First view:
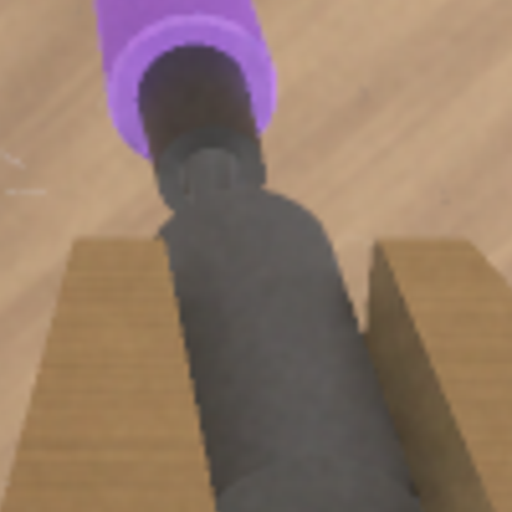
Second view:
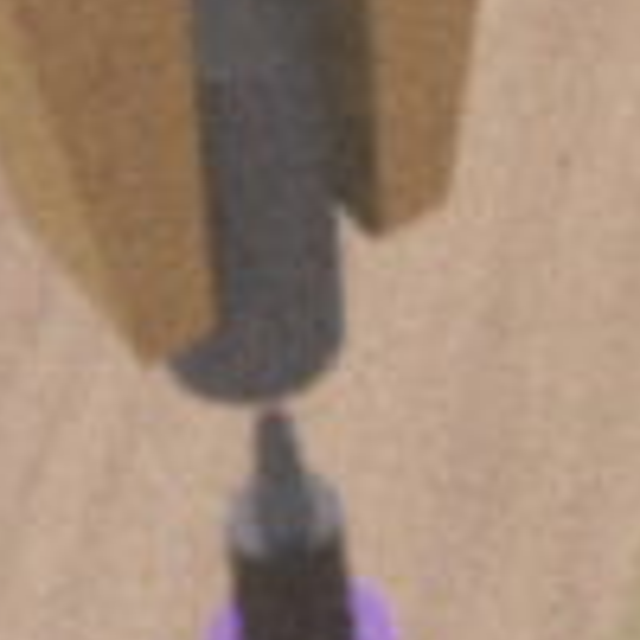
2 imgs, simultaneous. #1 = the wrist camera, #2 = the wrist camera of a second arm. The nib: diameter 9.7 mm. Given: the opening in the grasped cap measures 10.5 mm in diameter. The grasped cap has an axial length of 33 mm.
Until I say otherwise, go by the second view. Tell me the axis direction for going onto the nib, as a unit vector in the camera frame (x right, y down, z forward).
[-0.05, 0.77, 0.63]
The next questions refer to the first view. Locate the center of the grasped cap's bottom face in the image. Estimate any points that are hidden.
[238, 272]
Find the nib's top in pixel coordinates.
[225, 238]
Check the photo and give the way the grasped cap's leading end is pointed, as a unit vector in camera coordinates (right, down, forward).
[-0.01, -0.39, 0.92]
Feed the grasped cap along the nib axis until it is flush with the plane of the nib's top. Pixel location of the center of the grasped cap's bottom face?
[226, 218]
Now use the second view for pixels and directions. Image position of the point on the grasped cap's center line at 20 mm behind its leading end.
[233, 147]
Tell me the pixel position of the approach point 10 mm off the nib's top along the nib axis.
[263, 334]
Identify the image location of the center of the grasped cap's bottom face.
[253, 336]
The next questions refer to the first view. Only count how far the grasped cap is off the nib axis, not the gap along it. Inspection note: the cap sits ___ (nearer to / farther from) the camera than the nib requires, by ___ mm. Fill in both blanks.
Nearer to, 1.5 mm
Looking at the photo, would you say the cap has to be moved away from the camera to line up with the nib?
Yes
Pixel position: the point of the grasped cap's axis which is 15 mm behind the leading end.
[267, 385]
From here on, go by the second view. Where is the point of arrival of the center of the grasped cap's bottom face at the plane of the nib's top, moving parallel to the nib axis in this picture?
[261, 409]
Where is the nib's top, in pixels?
[273, 423]
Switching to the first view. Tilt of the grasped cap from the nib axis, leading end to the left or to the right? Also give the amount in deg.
0°
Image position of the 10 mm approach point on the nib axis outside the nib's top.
[240, 304]
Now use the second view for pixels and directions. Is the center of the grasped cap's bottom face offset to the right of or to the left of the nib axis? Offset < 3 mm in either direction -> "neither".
neither
